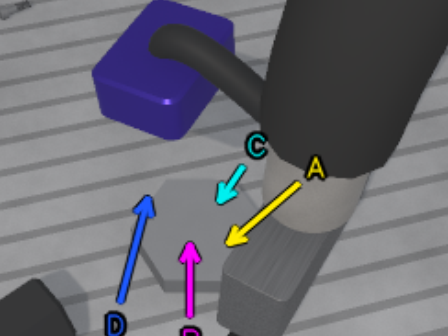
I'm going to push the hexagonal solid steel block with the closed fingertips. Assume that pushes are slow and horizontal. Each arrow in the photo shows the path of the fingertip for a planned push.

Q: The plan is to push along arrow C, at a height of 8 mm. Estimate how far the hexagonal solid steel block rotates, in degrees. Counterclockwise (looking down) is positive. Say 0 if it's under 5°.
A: 0

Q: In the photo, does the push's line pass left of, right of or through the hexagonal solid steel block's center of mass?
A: Through it

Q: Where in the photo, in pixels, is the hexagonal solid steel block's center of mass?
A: [199, 234]

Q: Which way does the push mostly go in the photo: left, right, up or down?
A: down

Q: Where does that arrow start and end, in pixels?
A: From [242, 167] to [219, 201]
